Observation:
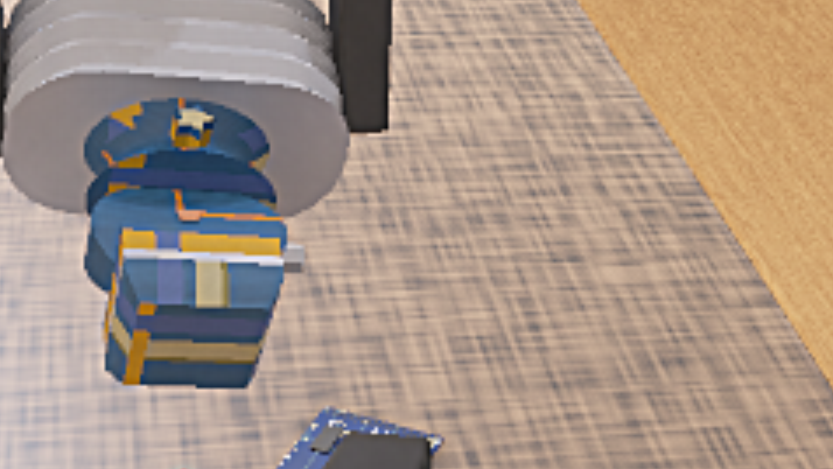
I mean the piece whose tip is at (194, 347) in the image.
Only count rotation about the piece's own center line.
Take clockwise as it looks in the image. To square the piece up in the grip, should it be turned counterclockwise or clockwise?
Counterclockwise
